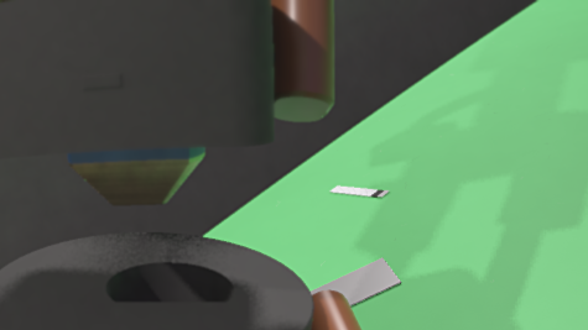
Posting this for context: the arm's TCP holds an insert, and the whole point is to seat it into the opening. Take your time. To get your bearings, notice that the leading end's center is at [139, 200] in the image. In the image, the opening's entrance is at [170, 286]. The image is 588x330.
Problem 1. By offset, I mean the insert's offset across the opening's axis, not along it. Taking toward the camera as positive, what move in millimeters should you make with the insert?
1.4 mm
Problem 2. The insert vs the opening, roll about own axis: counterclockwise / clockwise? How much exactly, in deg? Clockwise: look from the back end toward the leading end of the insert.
7.7 degrees clockwise
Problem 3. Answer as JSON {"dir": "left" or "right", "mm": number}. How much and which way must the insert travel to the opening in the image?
{"dir": "right", "mm": 5.9}
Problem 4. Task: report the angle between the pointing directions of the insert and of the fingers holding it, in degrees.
22.4
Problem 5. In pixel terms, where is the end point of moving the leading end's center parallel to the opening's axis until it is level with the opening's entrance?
[140, 283]
